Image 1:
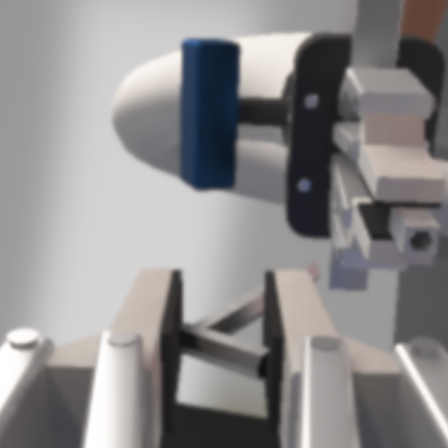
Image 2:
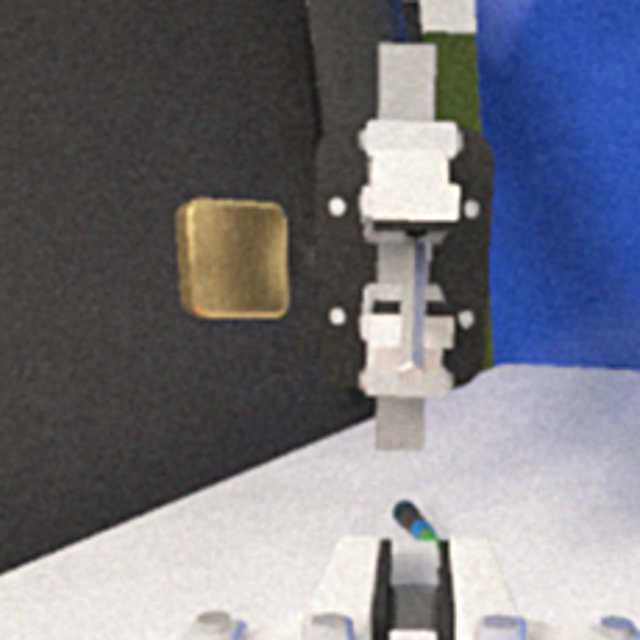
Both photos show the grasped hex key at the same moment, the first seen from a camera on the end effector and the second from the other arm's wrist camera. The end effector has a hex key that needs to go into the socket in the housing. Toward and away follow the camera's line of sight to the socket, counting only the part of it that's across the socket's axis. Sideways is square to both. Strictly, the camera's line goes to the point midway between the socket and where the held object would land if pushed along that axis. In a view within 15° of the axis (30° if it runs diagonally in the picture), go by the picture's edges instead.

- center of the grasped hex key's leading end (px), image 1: (310, 270)
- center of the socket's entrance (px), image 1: (421, 241)
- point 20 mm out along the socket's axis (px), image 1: (436, 268)
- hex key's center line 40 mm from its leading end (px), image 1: (213, 329)
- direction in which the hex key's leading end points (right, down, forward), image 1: [0.60, -0.36, 0.72]
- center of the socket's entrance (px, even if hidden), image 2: (414, 562)
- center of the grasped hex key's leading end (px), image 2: (411, 375)
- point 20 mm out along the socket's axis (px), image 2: (415, 529)
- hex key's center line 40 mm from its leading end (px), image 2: (414, 259)
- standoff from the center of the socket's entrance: 28.4 mm
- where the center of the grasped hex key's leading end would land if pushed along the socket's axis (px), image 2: (409, 400)
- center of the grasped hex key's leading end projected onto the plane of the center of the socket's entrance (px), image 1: (304, 232)
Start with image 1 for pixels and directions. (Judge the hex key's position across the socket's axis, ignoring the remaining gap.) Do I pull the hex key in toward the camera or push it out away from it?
Push it out away from the camera, 14.8 mm.
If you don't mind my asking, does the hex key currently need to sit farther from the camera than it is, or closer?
farther
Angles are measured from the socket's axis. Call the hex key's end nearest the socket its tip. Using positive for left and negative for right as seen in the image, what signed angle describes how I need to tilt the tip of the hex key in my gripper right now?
29°
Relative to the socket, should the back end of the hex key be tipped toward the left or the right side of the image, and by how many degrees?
Toward the right side, 29 degrees
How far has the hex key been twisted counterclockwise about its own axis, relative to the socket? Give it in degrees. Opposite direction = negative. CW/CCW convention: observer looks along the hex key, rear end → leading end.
+1
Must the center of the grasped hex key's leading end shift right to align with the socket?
yes
